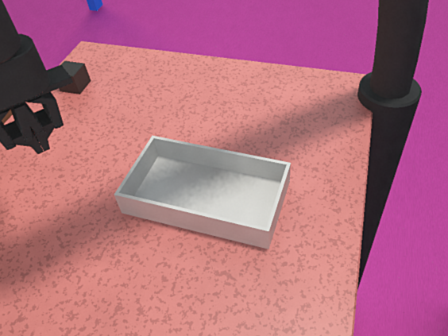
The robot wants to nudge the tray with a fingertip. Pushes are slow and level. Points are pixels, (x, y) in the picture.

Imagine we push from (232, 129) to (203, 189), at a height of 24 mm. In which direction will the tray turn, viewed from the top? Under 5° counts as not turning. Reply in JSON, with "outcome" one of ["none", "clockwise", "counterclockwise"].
{"outcome": "none"}
